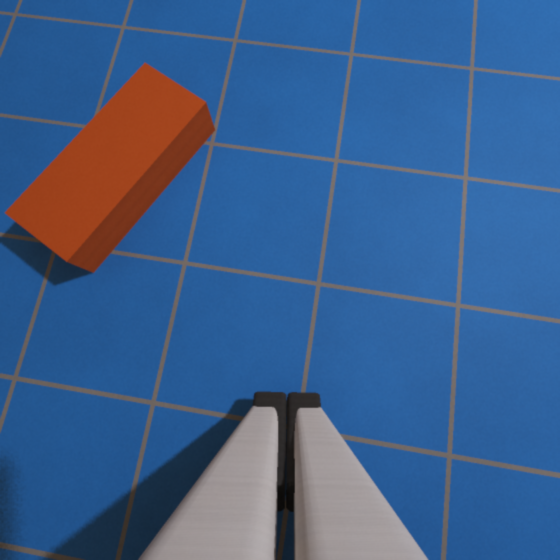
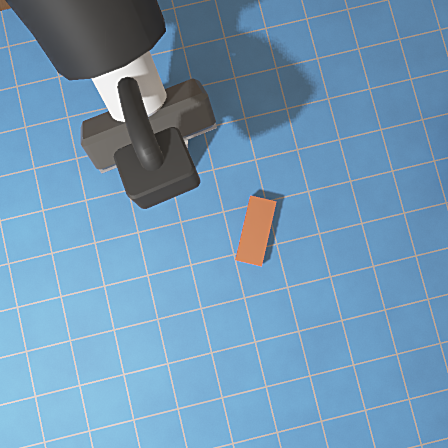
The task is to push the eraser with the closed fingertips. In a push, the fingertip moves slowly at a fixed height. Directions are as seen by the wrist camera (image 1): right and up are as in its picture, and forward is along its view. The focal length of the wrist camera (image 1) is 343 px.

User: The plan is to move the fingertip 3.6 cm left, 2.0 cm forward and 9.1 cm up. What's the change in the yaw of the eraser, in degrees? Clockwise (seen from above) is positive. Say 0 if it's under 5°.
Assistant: -35

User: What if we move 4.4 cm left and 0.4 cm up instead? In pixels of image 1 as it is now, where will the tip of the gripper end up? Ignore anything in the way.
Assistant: [117, 391]

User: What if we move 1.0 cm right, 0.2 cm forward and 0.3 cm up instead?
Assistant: [323, 391]
